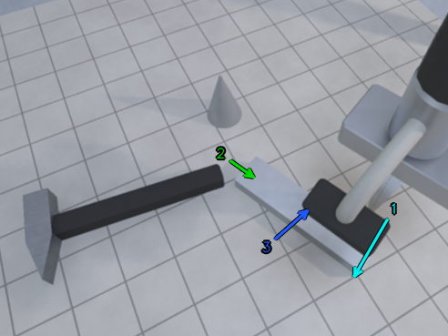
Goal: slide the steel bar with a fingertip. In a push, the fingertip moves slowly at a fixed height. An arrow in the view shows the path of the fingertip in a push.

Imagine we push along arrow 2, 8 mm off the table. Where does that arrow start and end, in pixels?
From (230, 161) to (252, 176)

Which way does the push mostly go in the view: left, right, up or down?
right

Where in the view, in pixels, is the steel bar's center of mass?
(303, 212)

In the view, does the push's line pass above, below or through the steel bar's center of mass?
Through it

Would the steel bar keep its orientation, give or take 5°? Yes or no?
Yes
